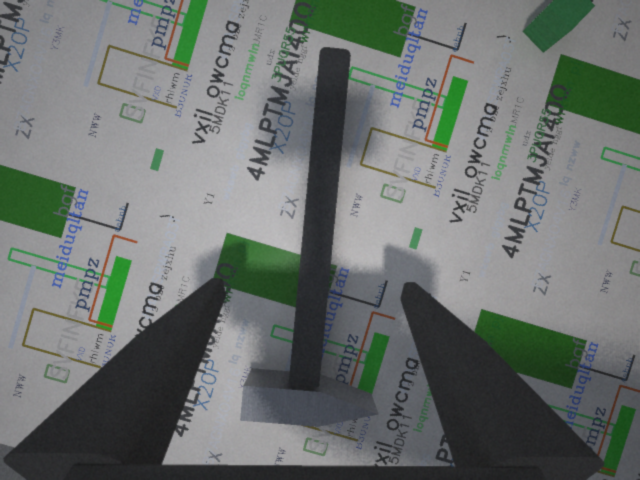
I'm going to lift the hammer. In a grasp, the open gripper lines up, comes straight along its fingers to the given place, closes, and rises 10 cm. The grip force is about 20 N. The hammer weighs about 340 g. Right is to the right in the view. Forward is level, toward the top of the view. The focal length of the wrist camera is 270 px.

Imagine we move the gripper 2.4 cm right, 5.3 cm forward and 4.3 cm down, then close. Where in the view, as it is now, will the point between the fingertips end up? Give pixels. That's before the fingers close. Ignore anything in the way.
[348, 198]

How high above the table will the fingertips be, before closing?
1.1 cm

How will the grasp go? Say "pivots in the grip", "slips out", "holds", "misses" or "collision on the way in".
pivots in the grip

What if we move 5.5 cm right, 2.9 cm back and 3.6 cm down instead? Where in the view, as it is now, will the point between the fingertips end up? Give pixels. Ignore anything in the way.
[396, 321]

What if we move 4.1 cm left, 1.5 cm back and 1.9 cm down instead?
[246, 307]

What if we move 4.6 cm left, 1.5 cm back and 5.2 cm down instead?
[250, 295]

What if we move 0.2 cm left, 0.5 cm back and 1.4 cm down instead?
[310, 293]

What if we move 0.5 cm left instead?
[303, 289]

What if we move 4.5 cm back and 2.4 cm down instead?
[314, 353]

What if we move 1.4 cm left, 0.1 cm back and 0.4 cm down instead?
[288, 289]

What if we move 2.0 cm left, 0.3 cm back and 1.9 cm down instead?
[281, 288]
